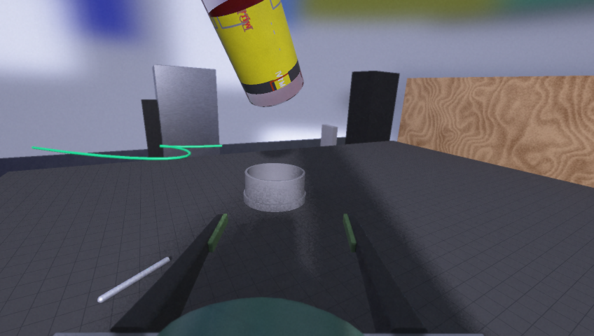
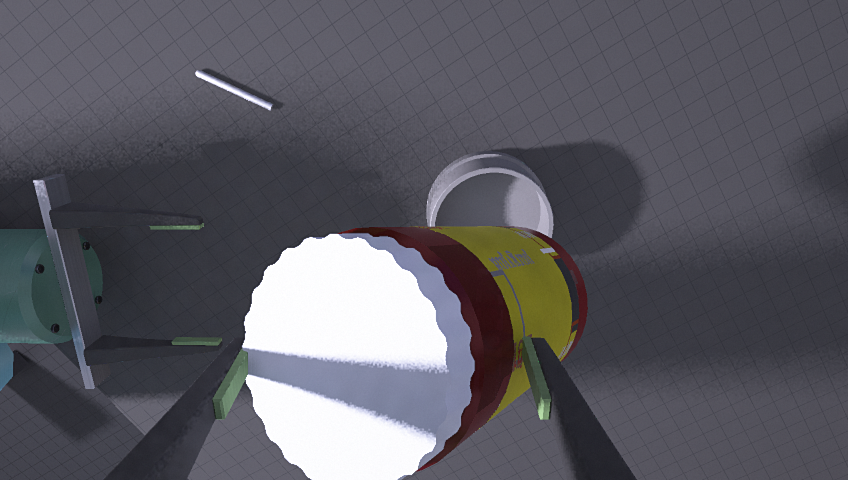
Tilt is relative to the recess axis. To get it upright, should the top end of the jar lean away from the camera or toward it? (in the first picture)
away
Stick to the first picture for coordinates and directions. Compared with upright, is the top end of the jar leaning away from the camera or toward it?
toward
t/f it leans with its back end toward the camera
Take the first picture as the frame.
true
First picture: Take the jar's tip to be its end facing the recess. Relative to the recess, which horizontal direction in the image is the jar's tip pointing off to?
Right
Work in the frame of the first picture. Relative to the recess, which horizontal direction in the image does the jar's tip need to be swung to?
Left
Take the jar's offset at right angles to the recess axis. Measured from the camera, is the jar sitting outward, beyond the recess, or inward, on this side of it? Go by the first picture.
Inward
